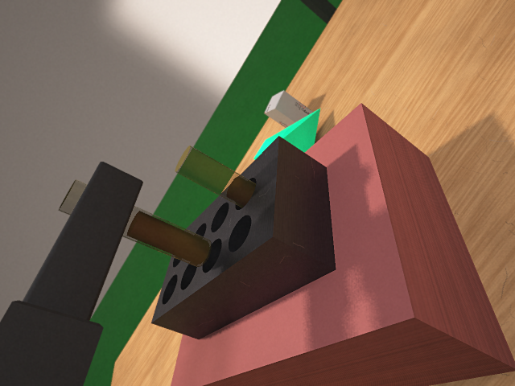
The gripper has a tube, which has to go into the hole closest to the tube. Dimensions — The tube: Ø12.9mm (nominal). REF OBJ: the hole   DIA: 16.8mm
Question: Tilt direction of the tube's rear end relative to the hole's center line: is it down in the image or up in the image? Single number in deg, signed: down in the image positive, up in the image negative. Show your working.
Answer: Tip at [205, 253]
50 mm back along its center line: [92, 205]
If it were straight, that would be at [93, 203]
The difference has a component of 2.3 px down in the image
At about 2.68 px/mm, that's 2.3 / 2.68 = 0.9 mm
Its rear end leans asin(0.9 / 50) = 1° that way, so its tip points up in the image
So: 1
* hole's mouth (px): [211, 255]
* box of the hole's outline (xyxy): [202, 238, 221, 272]
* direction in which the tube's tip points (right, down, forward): [0.80, 0.44, 0.40]
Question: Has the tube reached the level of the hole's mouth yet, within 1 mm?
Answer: no
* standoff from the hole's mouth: 4.7 mm
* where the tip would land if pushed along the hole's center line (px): [214, 258]
